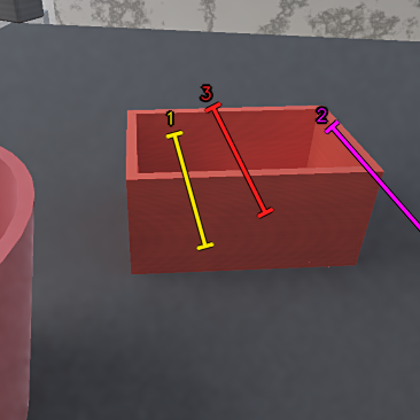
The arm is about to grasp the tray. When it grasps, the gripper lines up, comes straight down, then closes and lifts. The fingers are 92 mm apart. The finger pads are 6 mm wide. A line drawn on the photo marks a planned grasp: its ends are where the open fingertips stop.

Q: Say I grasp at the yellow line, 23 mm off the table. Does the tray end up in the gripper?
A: Yes
